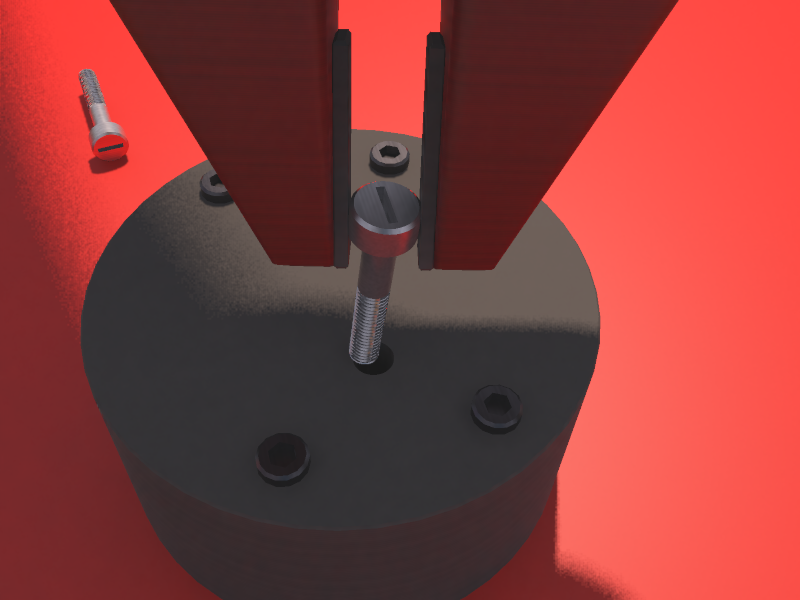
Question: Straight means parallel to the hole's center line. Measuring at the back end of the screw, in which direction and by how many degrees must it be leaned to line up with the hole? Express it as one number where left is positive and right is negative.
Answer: +5°
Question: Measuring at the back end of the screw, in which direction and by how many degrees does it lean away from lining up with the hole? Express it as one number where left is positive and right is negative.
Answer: -5°
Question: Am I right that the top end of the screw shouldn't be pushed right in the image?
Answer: Yes
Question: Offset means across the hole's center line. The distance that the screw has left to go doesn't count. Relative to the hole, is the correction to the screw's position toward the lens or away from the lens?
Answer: Toward the lens
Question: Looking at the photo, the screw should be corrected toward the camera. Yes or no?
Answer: Yes
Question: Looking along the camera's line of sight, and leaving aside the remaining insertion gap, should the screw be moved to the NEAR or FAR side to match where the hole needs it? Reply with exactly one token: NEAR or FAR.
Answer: NEAR
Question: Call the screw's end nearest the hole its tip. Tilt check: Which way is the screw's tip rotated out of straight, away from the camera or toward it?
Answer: The tip is rotated 2° away from the camera.
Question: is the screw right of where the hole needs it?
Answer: no
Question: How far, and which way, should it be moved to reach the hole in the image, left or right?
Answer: 1 mm right
